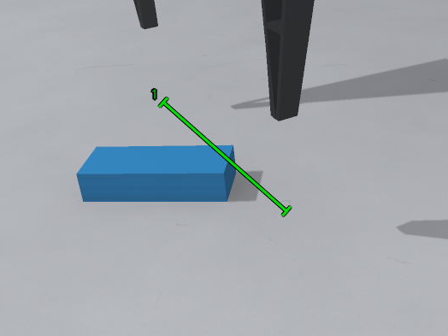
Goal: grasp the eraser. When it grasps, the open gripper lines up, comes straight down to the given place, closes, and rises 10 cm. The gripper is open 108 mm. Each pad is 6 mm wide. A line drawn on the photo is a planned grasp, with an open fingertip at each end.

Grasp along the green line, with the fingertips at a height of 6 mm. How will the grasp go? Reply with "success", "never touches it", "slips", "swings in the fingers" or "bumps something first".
slips
